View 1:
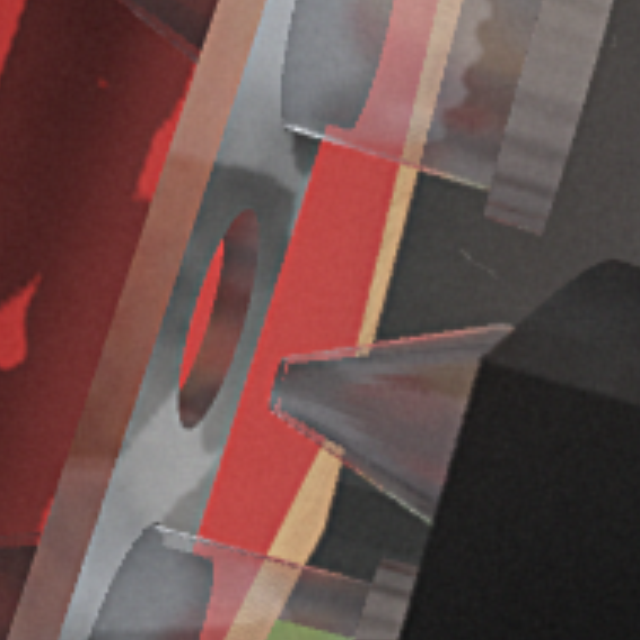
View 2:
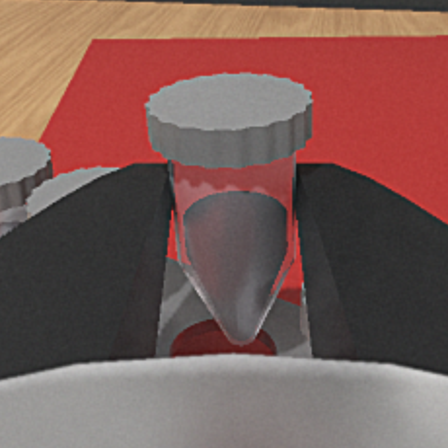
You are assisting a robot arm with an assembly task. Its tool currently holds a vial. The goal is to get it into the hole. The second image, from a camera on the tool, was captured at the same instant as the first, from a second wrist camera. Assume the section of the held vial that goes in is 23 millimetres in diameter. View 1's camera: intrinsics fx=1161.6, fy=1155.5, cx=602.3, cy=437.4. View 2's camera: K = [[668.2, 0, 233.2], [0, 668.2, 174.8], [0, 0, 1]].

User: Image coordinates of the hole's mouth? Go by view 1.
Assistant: (221, 320)
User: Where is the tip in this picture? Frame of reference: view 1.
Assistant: (277, 384)
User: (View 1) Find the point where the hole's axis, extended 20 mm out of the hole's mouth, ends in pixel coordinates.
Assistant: (411, 375)
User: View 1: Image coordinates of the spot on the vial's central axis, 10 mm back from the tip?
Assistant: (374, 406)
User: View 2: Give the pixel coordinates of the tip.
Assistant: (241, 336)
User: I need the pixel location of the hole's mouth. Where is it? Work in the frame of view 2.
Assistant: (223, 353)
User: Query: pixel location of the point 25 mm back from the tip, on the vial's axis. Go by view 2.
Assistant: (236, 232)
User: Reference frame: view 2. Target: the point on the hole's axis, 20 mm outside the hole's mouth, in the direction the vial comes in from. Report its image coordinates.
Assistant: (222, 277)
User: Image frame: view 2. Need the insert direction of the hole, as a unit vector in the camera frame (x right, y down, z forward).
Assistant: [0.00, 0.89, 0.46]
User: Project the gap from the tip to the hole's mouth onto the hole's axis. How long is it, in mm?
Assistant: 7.4 mm
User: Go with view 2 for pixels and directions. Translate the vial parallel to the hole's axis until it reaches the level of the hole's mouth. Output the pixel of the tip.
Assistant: (241, 363)
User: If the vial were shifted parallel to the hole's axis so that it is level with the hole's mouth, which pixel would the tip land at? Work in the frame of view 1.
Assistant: (206, 364)
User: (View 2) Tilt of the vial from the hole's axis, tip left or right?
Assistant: Right
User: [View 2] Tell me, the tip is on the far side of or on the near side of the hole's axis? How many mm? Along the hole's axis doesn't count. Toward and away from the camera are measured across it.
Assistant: 2.9 mm to the near side
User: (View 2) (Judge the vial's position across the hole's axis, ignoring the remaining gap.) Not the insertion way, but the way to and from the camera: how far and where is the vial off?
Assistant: 2.9 mm too close to the camera
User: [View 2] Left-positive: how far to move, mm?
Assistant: 3.9 mm
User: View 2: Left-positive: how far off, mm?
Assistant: -3.9 mm
